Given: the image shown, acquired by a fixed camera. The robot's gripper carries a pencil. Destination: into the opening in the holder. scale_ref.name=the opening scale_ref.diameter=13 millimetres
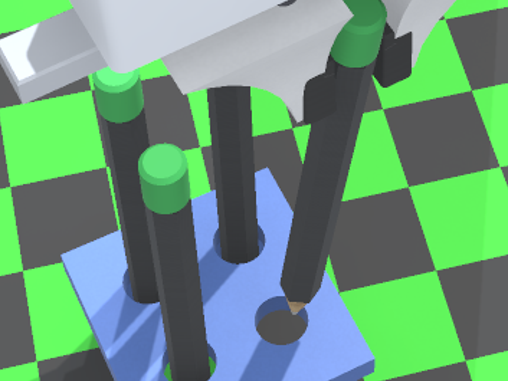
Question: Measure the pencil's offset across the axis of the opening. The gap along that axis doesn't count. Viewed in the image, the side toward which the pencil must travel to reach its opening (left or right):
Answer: Left

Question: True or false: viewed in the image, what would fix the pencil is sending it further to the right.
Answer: False

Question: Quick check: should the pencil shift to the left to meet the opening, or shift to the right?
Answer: It should shift to the left.

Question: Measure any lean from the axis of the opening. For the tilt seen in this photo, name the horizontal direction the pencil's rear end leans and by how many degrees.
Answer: Right, 6°

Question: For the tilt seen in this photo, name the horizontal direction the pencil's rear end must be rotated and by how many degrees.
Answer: Left, 6°

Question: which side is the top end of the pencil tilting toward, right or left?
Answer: right

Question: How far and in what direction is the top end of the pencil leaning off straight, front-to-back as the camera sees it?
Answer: 3° toward the camera

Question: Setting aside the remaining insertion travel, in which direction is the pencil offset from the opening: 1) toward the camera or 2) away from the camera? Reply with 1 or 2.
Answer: 2

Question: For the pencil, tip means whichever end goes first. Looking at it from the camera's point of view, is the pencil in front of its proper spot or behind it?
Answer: behind

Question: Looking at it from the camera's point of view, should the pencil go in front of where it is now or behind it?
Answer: front
